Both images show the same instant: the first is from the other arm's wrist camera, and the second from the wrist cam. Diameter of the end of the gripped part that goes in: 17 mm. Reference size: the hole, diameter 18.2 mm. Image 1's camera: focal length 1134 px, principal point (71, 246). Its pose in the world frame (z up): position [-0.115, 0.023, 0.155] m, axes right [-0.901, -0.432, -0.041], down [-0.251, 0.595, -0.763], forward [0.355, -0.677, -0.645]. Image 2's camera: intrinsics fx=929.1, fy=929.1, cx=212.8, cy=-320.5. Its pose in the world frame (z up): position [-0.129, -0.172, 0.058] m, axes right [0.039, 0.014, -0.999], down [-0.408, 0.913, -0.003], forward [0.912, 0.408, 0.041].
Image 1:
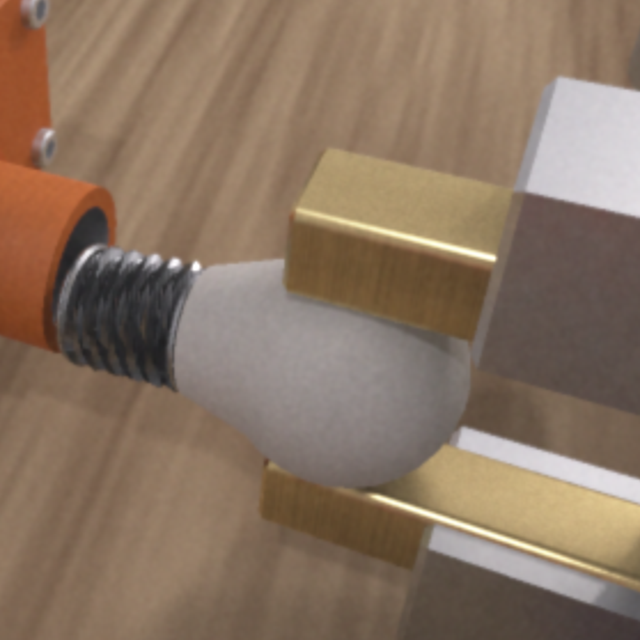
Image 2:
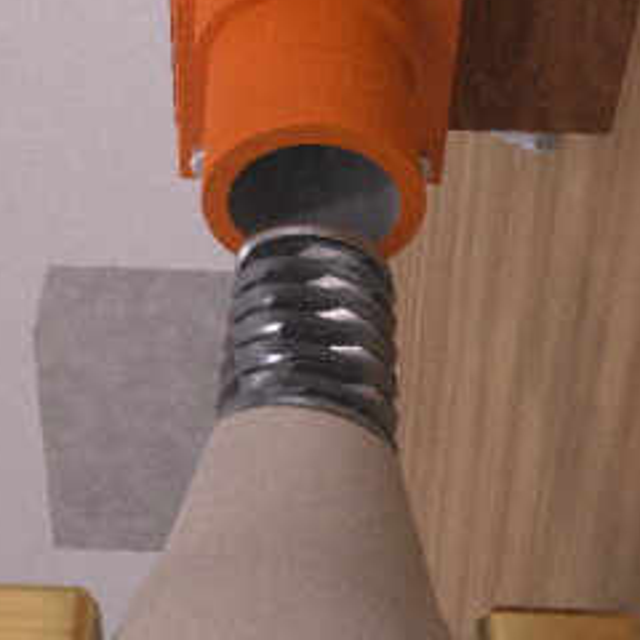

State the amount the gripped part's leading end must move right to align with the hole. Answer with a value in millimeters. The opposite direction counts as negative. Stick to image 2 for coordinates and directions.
0.3
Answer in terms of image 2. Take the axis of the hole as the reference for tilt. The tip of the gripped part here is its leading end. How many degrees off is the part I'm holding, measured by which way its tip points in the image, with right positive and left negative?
7°
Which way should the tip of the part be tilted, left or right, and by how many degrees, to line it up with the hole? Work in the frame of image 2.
Left, 7 degrees
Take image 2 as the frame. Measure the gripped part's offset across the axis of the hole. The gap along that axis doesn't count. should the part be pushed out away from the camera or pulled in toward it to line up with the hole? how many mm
pulled in toward the camera, 5.6 mm
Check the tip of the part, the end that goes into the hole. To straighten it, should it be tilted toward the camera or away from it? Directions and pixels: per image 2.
Away from it
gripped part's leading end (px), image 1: (84, 302)
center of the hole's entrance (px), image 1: (81, 270)
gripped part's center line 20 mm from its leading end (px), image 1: (223, 336)
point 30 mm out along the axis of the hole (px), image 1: (292, 331)
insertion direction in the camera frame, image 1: [-0.90, -0.25, 0.35]
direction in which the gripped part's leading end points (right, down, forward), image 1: [-0.87, -0.19, 0.45]
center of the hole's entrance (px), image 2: (313, 204)
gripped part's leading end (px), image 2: (314, 268)
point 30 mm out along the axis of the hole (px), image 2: (336, 569)
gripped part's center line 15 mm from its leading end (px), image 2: (305, 434)
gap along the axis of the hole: 3.1 mm
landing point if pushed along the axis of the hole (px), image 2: (312, 240)
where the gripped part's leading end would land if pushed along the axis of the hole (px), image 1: (63, 296)
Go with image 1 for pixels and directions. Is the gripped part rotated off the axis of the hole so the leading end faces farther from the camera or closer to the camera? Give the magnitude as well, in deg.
6° farther
